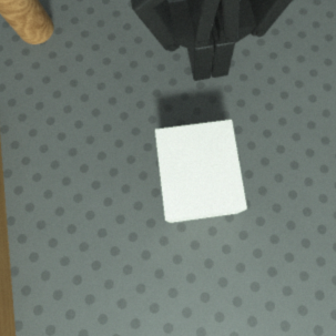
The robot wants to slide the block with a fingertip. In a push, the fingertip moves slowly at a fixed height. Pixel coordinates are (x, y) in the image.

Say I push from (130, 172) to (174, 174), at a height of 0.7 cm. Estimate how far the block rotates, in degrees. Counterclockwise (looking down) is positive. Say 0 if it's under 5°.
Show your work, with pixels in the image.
In the image, it goes mostly right.
The center of mass is at (199, 174).
The push's line passes through the center of mass.
Pushing right, through the center of mass, slides it with almost no turn.
Answer: 0
